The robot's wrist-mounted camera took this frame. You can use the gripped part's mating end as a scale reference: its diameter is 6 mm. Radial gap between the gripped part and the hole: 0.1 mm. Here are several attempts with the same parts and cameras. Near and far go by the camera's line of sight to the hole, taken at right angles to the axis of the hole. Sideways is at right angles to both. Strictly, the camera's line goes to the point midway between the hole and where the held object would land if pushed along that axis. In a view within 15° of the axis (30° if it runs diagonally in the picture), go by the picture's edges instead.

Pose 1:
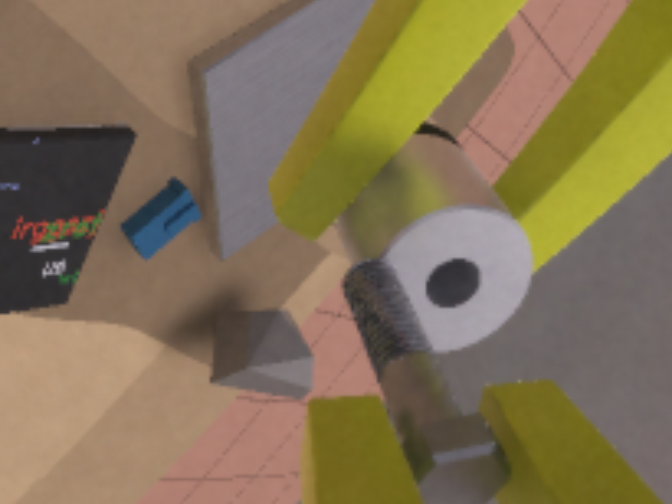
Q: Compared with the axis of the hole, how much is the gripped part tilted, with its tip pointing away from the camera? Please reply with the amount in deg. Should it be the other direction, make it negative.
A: -7
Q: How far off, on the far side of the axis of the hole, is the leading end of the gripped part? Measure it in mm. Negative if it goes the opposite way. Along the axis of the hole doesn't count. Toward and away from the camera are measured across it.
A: -6.1
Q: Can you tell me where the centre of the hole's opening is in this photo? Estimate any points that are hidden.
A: [453, 283]

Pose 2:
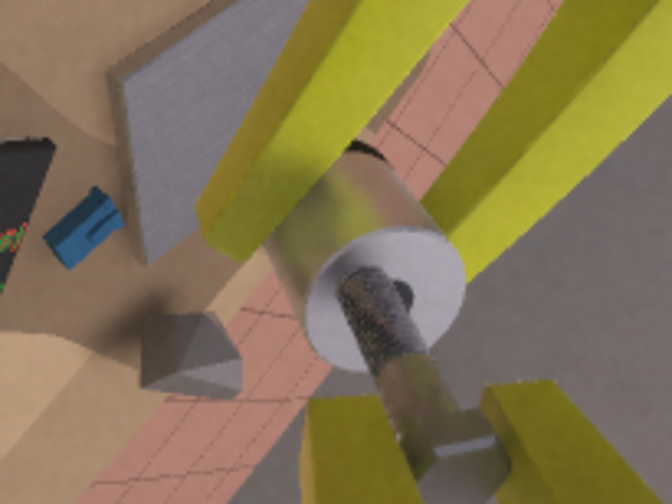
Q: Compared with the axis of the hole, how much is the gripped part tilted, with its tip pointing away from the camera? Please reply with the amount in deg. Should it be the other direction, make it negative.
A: -2
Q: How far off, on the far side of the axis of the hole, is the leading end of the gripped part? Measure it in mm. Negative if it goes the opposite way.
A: -4.0
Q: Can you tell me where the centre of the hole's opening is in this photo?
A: [386, 304]

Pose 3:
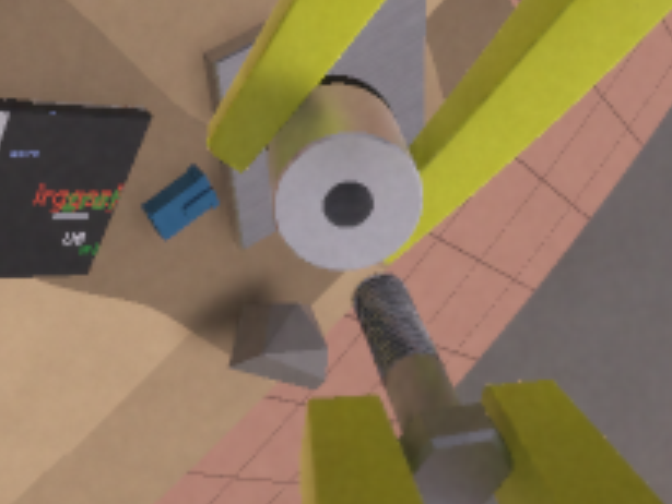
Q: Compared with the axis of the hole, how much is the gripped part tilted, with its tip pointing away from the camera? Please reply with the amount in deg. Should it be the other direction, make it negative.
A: -5
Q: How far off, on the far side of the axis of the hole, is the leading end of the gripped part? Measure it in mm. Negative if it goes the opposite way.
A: 1.8
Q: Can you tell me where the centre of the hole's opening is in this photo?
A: [348, 204]

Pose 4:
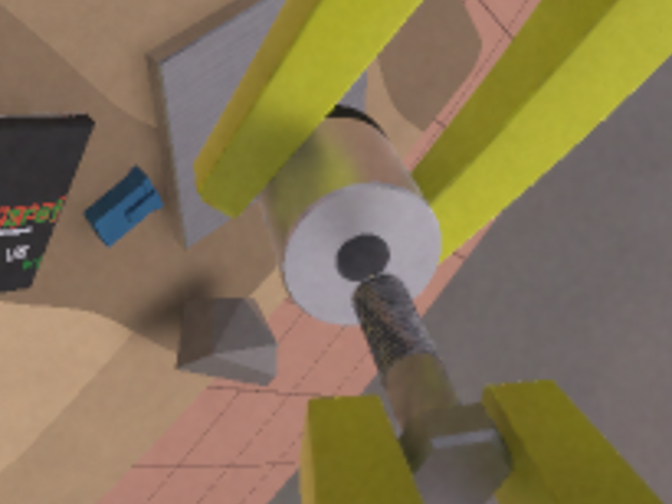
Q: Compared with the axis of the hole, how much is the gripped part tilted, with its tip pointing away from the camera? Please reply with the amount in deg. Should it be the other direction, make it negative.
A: 0
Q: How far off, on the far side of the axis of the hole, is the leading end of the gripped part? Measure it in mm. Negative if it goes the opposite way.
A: 0.0
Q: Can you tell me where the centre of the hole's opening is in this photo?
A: [362, 258]

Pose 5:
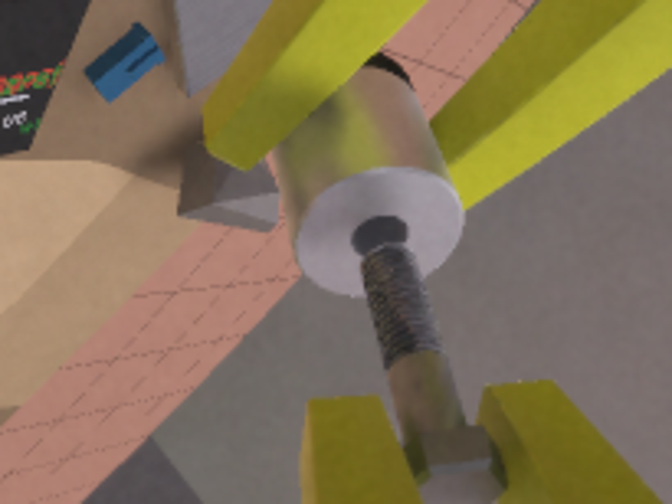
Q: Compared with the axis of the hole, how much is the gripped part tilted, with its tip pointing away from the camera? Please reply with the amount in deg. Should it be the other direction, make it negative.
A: 1
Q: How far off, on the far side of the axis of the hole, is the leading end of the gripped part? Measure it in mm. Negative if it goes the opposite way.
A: 0.0
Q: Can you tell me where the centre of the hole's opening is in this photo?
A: [379, 237]
